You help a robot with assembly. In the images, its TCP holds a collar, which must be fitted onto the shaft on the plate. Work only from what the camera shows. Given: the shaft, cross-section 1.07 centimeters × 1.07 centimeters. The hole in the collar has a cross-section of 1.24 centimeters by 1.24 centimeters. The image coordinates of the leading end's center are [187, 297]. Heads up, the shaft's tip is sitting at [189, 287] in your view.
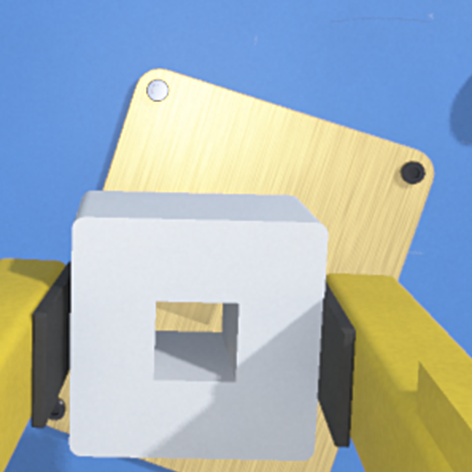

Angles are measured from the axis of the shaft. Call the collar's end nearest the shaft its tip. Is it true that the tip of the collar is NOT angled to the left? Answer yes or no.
no
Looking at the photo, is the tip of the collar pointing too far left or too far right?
It's pointing too far left.
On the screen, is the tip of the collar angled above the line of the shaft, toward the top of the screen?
Yes
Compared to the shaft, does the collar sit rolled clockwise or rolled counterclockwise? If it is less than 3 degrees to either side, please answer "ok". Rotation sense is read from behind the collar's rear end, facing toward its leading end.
counterclockwise
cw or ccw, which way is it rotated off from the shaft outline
ccw
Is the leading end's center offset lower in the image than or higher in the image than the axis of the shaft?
lower
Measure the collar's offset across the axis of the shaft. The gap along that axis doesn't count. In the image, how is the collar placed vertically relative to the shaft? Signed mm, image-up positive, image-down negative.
-1 mm
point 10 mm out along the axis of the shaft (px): [188, 302]
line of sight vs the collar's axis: 20 degrees
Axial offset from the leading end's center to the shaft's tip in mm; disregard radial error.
Unclear when looking along the axis: roughly 0 to 6 mm. A look from the side would settle it.
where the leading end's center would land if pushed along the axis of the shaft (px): [187, 292]
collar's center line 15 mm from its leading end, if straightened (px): [186, 322]
